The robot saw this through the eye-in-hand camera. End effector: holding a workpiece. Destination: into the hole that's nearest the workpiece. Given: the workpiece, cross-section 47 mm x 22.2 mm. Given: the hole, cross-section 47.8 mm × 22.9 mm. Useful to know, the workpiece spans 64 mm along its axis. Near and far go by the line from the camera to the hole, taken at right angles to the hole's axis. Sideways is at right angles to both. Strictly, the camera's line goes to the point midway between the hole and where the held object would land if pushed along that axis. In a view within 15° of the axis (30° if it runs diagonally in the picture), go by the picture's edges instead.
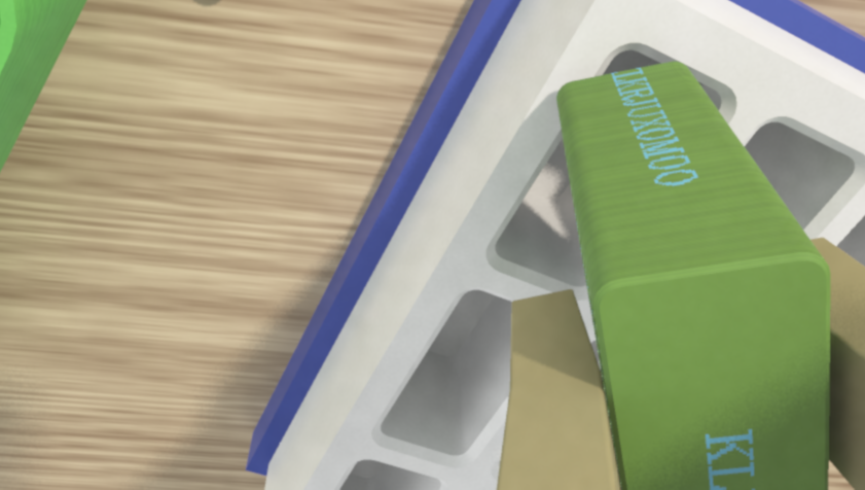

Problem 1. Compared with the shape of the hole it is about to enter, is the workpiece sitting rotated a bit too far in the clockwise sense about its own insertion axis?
No
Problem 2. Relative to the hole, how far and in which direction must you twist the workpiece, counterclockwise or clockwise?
Twist it 39° clockwise.
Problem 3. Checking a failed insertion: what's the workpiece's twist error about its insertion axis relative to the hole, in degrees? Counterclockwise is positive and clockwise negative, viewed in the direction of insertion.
39°
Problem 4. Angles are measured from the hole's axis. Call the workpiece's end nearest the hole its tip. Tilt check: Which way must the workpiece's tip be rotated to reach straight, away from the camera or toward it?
The tip must be rotated 8° toward the camera.
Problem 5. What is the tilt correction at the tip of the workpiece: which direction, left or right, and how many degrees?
Left, 4°
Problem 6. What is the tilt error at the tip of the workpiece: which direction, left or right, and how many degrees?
Right, 4°
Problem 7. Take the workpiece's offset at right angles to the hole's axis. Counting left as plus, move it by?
4 mm
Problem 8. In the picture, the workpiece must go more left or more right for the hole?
More left
